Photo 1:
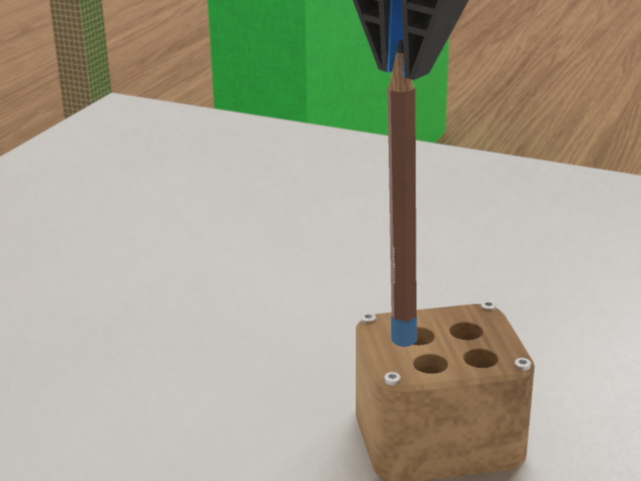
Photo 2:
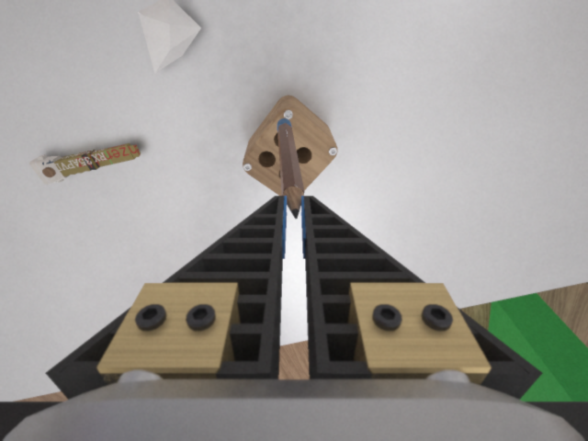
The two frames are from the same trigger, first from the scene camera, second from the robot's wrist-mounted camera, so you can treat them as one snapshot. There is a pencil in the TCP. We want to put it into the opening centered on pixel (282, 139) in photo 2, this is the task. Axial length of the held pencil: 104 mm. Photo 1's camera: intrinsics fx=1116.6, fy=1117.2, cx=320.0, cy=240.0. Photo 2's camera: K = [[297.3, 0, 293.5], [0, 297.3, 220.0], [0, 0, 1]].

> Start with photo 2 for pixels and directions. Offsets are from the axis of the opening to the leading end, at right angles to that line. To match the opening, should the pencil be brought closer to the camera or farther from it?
Farther
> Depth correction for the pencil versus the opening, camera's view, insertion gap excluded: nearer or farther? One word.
farther
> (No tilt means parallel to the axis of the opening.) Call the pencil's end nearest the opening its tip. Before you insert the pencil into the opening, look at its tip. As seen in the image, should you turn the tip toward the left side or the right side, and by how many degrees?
The right side, 2 degrees
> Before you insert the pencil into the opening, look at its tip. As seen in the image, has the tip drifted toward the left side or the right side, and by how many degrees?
The left side, 2 degrees
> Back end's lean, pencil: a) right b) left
a
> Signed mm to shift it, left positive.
0.8 mm
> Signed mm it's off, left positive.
-0.8 mm
